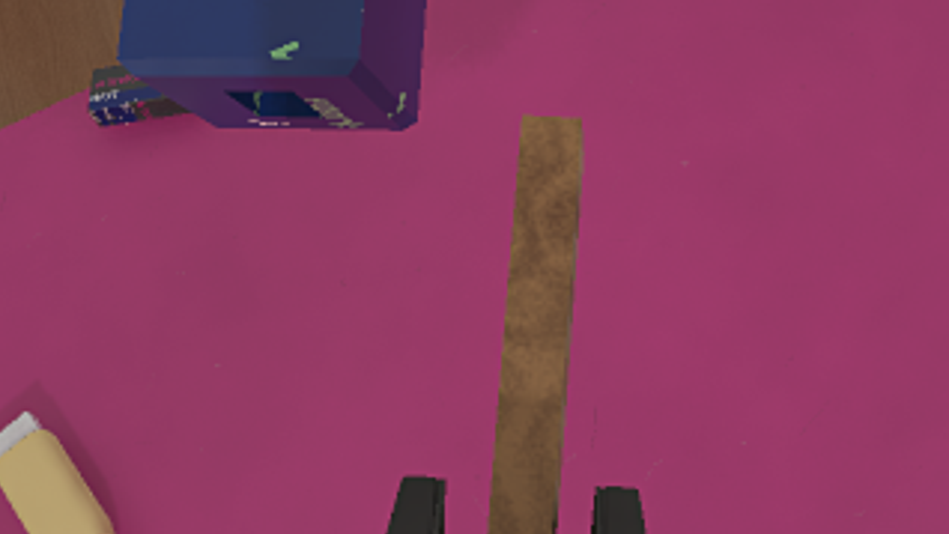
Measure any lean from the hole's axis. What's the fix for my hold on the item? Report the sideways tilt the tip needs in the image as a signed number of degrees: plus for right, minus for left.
-2°
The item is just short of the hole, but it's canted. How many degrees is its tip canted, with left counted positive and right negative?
-2°
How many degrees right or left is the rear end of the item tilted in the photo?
2° left.
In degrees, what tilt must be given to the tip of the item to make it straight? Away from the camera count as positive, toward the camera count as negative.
-8°
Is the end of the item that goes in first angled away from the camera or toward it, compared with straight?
away
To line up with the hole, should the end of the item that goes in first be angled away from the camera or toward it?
toward
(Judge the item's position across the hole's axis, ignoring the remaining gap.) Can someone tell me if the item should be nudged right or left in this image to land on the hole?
It should be nudged left.
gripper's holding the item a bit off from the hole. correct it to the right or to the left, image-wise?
to the left
